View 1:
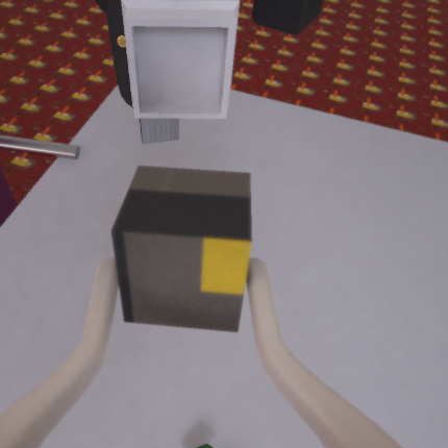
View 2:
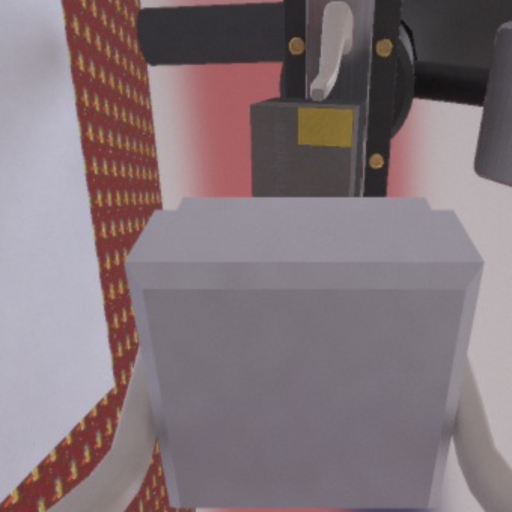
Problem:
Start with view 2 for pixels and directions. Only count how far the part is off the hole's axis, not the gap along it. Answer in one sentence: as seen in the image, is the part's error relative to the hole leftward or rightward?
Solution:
Its error is leftward.
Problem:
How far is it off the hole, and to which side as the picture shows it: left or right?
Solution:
0.9 mm to the left
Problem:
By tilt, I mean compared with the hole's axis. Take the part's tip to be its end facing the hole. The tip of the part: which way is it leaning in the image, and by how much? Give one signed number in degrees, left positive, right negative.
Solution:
12°
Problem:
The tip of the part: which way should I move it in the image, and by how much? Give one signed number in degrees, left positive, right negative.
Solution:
-12°
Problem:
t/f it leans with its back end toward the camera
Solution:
false
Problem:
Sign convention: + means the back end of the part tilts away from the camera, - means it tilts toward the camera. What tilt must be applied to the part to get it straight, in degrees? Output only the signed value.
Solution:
-6
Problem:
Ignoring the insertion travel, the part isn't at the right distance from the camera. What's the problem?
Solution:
It's too close to the camera.
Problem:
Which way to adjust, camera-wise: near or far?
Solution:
Far.
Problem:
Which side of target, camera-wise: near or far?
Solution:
Near.
